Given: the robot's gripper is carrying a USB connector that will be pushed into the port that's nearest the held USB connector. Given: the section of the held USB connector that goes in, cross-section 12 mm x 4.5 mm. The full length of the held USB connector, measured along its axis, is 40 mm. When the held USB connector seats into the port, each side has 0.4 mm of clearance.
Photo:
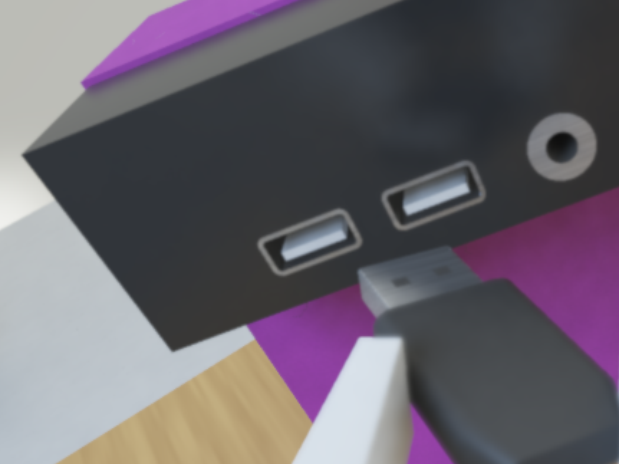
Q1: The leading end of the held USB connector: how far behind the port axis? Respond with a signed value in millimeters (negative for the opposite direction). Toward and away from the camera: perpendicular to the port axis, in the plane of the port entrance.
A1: 1.9
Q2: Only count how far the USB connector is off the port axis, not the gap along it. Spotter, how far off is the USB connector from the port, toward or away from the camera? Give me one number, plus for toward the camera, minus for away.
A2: -1.9 mm
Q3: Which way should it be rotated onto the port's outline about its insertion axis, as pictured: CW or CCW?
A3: CCW
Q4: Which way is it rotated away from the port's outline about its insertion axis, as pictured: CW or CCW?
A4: CW
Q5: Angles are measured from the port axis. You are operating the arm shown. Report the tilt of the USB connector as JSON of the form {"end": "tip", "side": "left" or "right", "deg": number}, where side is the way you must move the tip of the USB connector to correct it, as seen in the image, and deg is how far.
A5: {"end": "tip", "side": "right", "deg": 23}
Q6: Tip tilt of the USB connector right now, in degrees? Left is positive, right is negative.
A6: +23°
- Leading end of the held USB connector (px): x=405, y=272
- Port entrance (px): x=433, y=196
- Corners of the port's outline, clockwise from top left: x=384, y=195, x=468, y=163, x=482, y=196, x=400, y=227
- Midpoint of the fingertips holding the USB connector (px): x=513, y=389
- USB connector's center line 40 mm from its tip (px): x=570, y=462
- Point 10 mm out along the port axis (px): x=434, y=227
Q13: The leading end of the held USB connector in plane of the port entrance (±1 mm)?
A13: No
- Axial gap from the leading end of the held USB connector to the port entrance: 18.8 mm
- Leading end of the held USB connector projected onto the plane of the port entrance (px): x=407, y=207
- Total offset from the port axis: 4.2 mm
